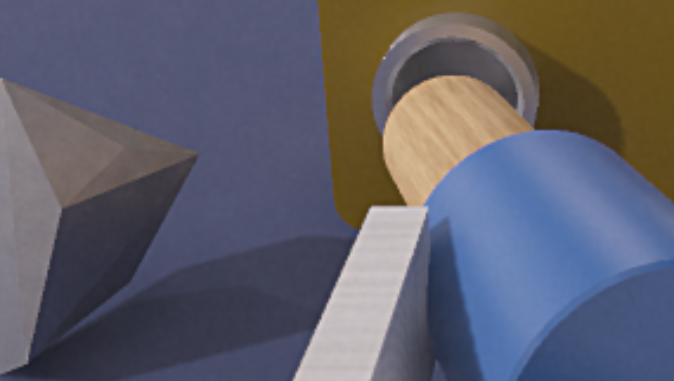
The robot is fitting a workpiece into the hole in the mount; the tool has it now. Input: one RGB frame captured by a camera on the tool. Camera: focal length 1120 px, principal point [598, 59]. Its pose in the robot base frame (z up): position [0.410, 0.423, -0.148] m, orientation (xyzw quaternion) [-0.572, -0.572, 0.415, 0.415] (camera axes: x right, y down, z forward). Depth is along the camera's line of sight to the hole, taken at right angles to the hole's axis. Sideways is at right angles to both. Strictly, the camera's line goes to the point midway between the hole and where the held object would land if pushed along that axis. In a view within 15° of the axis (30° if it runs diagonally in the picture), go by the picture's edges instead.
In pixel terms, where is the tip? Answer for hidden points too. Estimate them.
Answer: [447, 136]
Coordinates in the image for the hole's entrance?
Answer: [454, 103]
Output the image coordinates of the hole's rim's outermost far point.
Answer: [435, 158]
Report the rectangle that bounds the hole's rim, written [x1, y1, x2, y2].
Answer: [391, 43, 517, 161]
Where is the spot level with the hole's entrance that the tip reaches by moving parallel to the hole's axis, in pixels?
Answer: [455, 110]
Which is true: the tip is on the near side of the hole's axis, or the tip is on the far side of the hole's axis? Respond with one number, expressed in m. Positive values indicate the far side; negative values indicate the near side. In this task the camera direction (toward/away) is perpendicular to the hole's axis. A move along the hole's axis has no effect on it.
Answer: 0.001
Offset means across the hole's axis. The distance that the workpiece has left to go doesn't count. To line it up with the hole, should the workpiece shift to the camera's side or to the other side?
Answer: the camera's side
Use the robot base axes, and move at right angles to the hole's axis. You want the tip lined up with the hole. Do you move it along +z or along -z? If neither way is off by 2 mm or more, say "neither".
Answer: neither
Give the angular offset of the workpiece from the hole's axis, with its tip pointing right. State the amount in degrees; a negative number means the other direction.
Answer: -18
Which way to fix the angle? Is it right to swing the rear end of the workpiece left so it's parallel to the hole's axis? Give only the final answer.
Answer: yes
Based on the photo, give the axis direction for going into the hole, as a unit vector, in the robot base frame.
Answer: [-1.00, 0.00, 0.00]
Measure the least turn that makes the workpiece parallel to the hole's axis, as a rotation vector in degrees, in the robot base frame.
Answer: [0, 3, -20]
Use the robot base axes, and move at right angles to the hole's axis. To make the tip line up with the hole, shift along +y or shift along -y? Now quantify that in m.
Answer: 0.000 m
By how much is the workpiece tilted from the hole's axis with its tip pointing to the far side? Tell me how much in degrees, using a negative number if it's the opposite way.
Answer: 10
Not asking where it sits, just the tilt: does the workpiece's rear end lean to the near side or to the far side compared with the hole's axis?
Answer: near side
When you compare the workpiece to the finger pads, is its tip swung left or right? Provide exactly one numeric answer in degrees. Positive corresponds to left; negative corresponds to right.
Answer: 20
